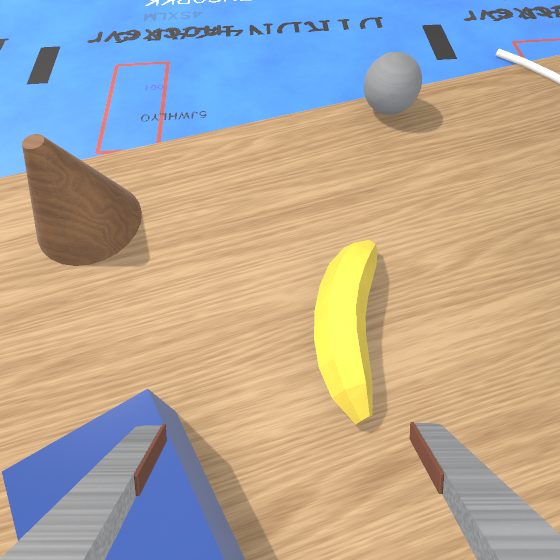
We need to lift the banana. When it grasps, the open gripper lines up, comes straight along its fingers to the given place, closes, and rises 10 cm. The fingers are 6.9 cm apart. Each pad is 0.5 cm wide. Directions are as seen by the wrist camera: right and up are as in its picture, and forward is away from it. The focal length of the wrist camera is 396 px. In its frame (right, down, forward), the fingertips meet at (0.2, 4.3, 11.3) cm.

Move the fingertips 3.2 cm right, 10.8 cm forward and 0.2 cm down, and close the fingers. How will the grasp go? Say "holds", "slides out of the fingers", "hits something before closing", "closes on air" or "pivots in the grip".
holds

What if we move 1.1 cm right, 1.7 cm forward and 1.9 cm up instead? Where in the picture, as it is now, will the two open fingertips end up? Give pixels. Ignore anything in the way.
(213, 353) and (424, 351)

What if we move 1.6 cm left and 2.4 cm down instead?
(109, 516) and (352, 515)

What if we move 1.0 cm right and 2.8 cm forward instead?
(218, 401) and (412, 400)
